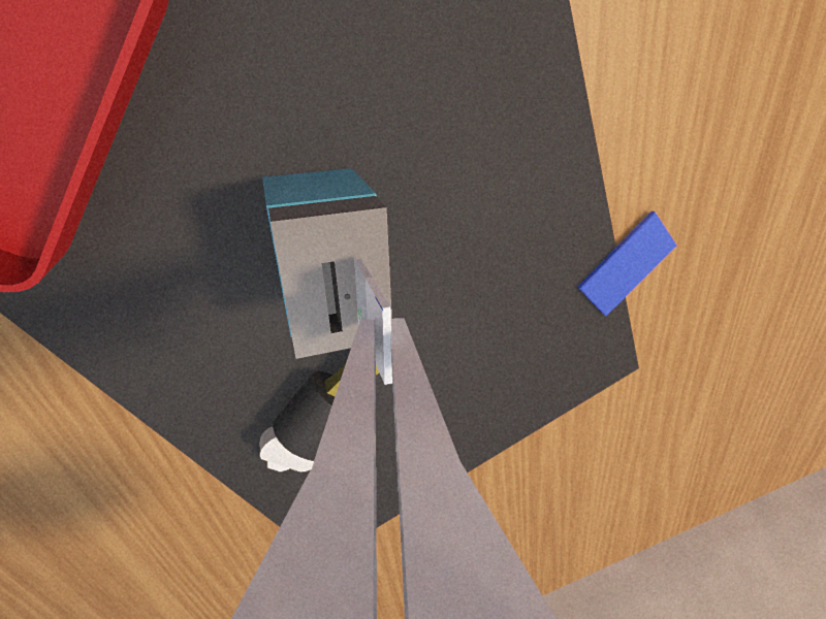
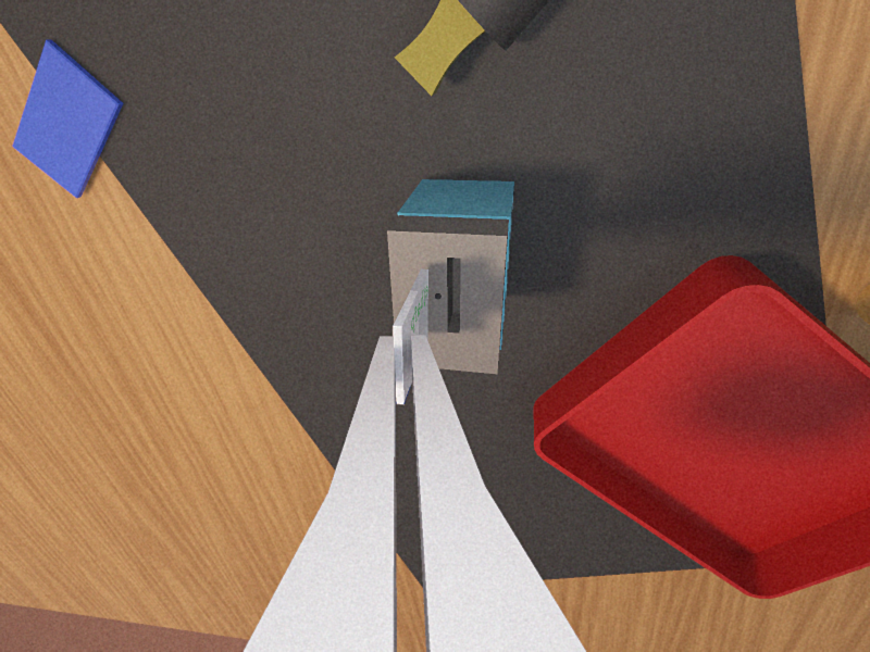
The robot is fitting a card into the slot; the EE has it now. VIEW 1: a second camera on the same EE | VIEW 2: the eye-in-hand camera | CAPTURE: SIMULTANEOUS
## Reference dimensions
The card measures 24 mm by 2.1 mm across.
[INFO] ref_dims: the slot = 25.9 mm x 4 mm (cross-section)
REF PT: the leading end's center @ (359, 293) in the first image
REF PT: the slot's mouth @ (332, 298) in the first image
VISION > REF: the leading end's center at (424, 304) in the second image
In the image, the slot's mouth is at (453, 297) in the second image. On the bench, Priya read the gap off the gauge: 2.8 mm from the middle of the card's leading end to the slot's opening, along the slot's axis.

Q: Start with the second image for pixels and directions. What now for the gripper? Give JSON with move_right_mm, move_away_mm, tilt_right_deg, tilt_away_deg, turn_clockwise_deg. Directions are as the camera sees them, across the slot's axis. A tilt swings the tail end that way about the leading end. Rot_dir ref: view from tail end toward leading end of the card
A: {"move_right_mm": 7.5, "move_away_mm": -4.2, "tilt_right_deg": 1, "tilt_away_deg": 0, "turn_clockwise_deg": -2}
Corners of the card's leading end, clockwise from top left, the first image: (354, 259), (360, 258), (364, 324), (358, 325)
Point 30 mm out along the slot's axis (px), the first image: (351, 350)
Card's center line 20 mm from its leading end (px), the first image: (375, 324)
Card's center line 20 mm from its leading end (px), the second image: (409, 341)
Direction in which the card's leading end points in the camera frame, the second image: [0.20, -0.52, 0.83]
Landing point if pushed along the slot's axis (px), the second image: (426, 300)
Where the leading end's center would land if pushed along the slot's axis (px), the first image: (357, 289)
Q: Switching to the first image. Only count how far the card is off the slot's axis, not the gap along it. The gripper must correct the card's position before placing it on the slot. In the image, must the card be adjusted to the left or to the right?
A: To the left
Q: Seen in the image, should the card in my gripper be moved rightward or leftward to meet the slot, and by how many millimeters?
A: Leftward, 9 mm
